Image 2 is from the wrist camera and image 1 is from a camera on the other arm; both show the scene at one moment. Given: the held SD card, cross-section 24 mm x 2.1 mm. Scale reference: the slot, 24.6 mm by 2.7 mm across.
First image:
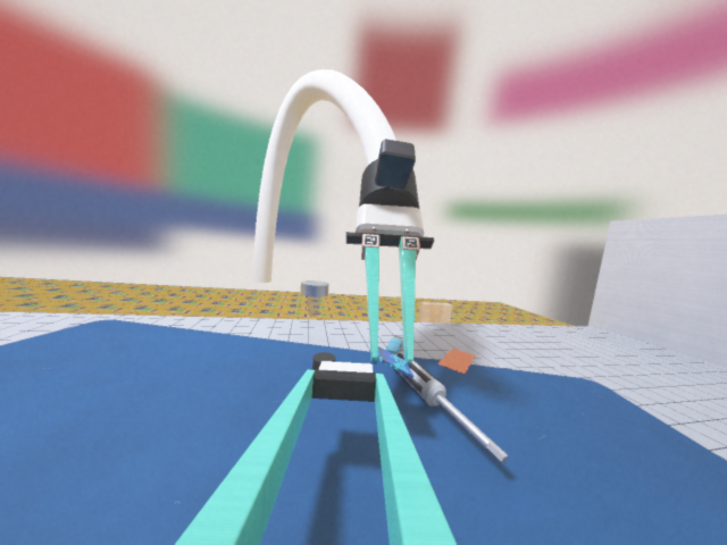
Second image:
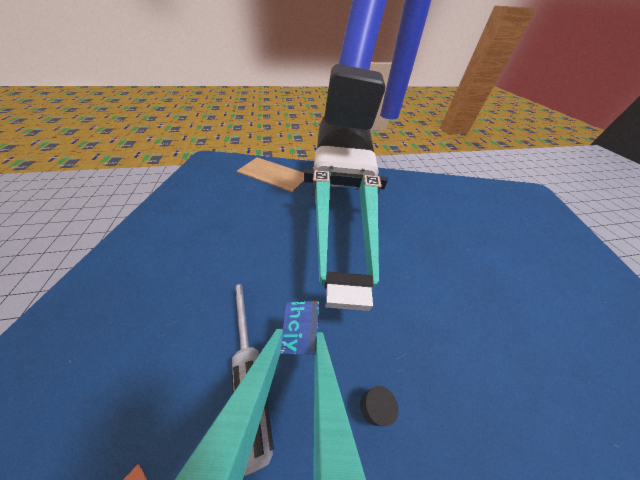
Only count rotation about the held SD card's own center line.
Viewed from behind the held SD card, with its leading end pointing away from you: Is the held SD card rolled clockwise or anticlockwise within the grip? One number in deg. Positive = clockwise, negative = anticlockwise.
-24

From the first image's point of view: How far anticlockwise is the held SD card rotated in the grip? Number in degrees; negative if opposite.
-24

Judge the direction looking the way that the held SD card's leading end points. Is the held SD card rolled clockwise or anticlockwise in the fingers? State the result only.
anticlockwise

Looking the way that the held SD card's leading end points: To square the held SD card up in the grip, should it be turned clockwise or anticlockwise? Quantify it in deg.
clockwise, 24°
